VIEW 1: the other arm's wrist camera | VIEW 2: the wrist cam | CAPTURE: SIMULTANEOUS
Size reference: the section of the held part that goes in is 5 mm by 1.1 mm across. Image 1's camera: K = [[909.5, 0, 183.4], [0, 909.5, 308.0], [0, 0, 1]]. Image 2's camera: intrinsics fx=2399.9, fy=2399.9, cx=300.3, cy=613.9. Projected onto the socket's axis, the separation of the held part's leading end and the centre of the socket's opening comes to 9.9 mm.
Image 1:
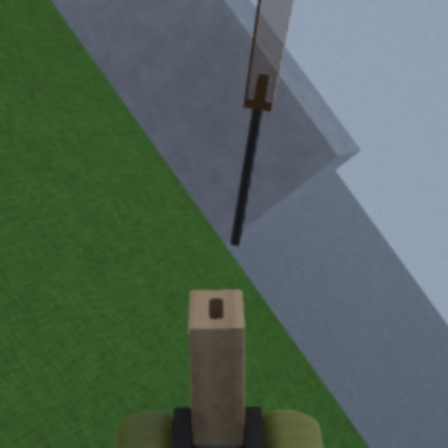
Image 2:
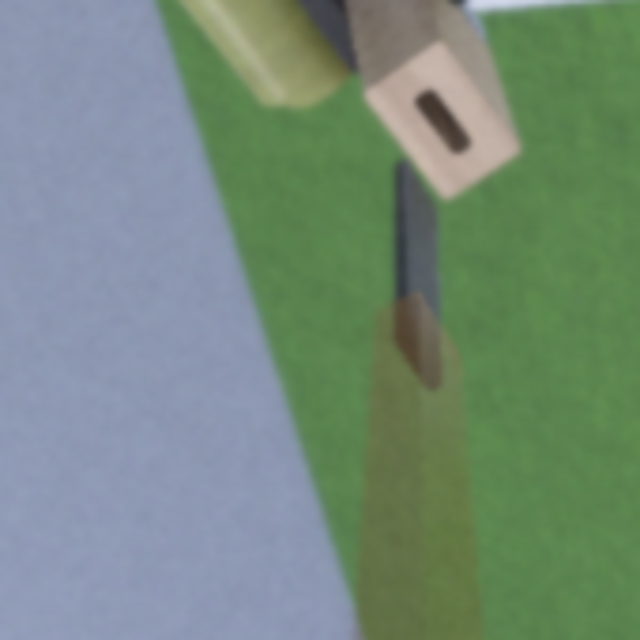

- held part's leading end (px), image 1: (236, 239)
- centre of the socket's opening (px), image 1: (216, 308)
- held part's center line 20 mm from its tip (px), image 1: (265, 63)
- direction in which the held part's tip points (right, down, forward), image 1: [-0.14, 0.91, 0.39]
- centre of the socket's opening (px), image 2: (443, 122)
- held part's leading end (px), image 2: (415, 186)
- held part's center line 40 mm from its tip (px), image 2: (421, 608)
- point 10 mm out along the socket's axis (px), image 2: (460, 187)
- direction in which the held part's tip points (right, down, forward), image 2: [0.03, -0.71, 0.70]
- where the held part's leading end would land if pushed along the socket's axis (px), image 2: (400, 121)
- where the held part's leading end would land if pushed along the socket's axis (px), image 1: (236, 315)
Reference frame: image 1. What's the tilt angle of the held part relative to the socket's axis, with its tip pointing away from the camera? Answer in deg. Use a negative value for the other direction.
-3.7
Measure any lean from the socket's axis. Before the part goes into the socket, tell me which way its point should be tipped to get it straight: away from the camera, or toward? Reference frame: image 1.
Away
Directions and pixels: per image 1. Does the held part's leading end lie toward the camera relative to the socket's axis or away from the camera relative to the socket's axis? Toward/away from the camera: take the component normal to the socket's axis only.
toward
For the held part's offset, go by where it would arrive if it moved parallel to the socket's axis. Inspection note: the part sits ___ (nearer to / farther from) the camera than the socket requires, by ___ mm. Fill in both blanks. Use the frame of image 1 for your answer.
Nearer to, 1.8 mm
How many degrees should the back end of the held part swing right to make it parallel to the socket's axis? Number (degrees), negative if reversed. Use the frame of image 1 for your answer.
-9.2
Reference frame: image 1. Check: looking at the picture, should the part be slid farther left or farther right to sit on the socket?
Farther left
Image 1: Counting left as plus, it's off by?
-2.4 mm
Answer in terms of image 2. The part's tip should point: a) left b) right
a
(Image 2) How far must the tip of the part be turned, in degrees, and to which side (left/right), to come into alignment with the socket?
7.3 degrees, left
